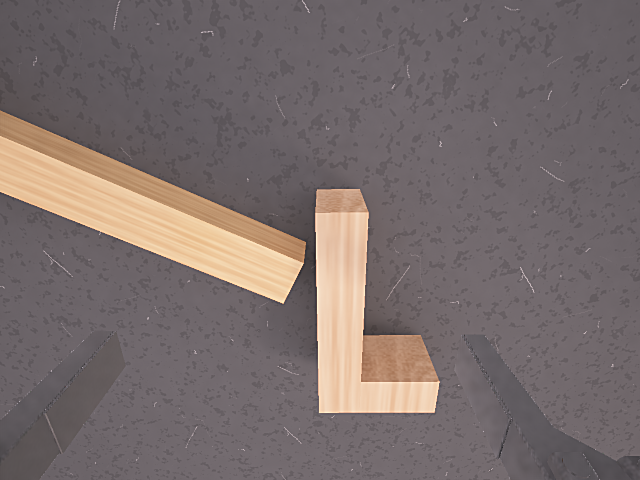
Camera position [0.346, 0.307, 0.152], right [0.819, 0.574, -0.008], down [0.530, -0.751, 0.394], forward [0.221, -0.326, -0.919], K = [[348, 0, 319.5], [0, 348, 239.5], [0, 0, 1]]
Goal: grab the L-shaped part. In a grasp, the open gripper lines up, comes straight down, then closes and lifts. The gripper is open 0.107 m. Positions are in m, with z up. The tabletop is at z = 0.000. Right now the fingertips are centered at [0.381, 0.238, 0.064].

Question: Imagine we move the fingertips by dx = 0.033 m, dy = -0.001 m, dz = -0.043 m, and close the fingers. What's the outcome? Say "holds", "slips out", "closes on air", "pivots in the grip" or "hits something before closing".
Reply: holds

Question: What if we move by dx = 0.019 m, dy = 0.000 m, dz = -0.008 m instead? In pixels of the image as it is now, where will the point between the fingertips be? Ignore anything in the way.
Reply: [337, 359]
